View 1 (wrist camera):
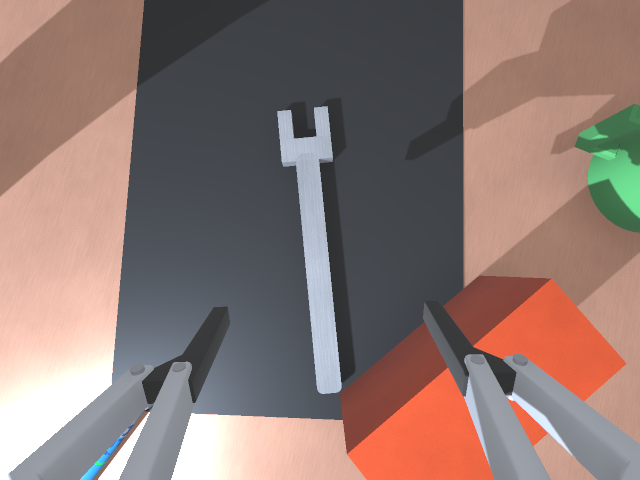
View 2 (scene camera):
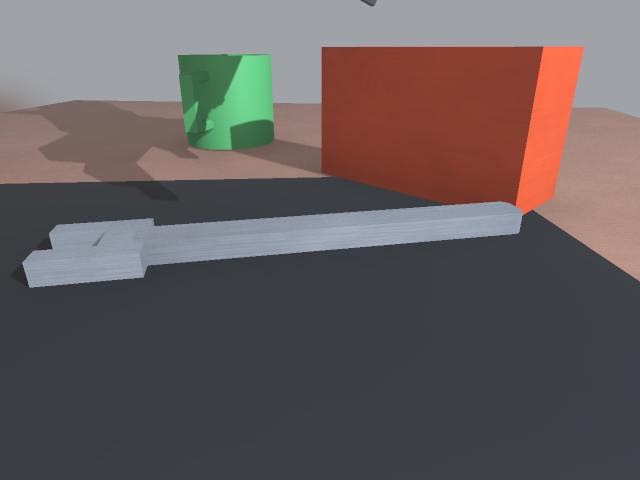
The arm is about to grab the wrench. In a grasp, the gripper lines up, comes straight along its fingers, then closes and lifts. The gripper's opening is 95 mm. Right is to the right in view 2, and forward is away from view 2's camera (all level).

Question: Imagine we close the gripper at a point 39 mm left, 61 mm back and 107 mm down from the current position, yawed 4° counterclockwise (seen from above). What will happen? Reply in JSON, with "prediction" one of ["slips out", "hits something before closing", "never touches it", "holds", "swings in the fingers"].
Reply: {"prediction": "hits something before closing"}
